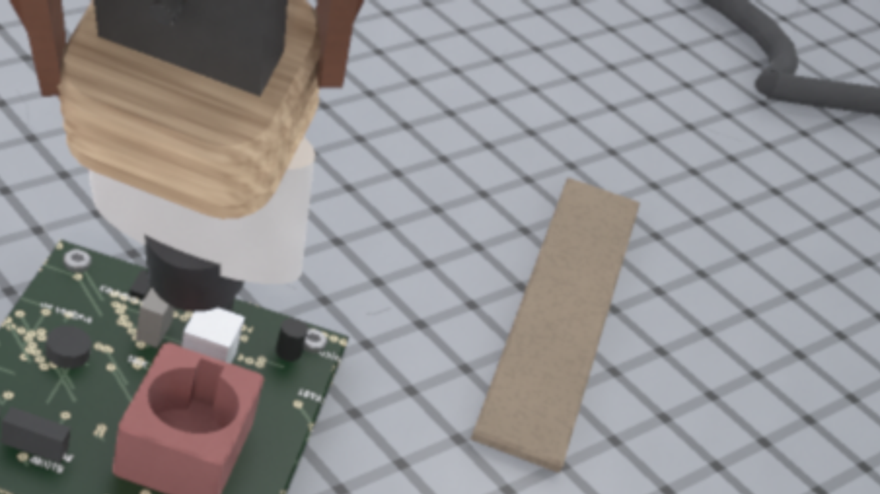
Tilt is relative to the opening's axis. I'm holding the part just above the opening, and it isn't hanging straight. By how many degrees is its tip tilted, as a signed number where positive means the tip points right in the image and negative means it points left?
6°
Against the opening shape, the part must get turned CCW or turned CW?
CCW
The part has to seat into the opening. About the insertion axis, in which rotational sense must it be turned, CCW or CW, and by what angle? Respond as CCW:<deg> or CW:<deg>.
CCW:4
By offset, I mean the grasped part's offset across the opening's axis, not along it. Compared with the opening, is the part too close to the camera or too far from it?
Too close
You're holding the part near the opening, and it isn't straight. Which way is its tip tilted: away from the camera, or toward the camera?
away
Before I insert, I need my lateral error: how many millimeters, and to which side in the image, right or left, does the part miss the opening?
3 mm, left
